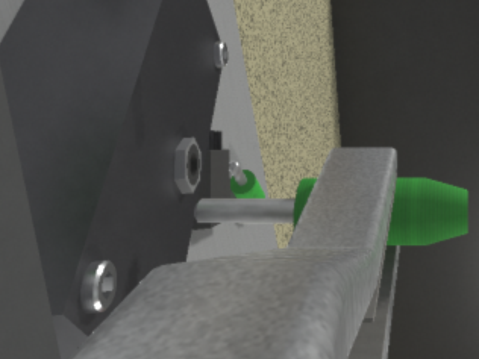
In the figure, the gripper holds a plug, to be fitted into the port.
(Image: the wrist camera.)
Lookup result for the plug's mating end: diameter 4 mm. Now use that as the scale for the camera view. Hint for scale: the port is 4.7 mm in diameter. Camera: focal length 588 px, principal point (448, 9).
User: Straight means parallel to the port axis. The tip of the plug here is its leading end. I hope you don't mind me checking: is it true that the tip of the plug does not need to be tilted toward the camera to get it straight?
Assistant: No
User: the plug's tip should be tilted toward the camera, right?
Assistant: yes
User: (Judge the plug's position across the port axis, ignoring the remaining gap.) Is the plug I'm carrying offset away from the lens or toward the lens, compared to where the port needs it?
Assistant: It's offset toward the lens.
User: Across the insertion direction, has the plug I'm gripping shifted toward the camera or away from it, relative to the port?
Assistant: It has shifted toward the camera.
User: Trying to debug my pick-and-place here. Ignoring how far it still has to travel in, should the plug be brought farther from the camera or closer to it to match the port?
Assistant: Farther
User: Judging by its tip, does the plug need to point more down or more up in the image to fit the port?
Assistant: down
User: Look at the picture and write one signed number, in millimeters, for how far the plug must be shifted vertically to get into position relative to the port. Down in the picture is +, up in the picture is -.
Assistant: -8.4 mm
